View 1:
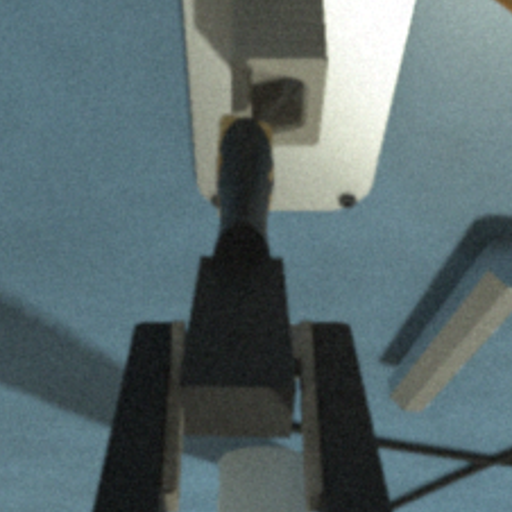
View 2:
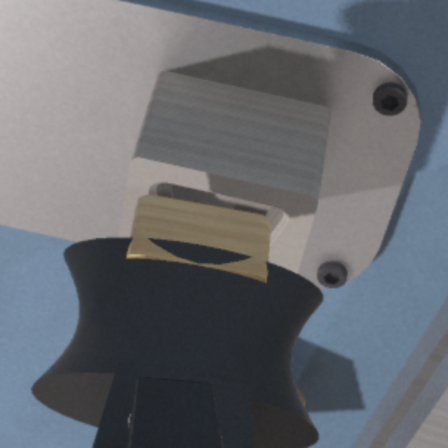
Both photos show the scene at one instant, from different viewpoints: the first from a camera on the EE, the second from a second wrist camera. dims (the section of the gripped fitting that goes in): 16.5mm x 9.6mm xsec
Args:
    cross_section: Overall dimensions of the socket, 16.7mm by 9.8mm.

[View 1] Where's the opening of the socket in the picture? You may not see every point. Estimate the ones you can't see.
[277, 105]

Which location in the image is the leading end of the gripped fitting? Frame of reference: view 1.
[246, 144]

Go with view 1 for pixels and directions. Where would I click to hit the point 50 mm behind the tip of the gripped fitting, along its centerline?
[238, 393]

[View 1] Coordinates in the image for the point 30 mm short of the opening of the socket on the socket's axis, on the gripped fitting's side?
[280, 241]

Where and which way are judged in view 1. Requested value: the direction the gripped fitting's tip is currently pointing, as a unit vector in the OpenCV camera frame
[0.03, -0.83, 0.56]

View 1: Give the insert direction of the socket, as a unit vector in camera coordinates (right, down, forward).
[0.00, -0.86, 0.51]

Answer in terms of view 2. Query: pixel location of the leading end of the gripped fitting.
[199, 232]

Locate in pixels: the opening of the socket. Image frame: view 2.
[214, 227]

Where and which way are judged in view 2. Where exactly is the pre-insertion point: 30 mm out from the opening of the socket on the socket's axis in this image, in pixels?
[175, 398]

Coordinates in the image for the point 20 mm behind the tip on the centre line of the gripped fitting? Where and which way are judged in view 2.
[184, 349]

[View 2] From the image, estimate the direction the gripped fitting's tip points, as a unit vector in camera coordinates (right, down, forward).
[0.11, -0.72, 0.68]

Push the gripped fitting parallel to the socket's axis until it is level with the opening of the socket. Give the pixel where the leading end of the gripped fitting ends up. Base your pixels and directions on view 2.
[209, 190]

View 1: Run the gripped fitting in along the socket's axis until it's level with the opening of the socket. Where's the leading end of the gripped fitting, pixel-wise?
[246, 111]

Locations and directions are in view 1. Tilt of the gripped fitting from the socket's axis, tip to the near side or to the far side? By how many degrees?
far side, 4°

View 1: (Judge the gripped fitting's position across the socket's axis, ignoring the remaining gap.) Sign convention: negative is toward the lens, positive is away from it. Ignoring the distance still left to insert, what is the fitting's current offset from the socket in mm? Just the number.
1.4

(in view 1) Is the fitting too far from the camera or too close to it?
Too far from the camera, by 1.4 mm.

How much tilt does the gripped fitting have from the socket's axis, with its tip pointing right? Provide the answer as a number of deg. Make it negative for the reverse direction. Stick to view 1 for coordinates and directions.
1

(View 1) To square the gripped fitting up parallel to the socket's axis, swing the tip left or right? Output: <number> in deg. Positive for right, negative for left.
-1

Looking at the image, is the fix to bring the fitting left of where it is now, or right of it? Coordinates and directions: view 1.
The fix is to bring it right.

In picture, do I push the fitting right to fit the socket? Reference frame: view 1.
Yes
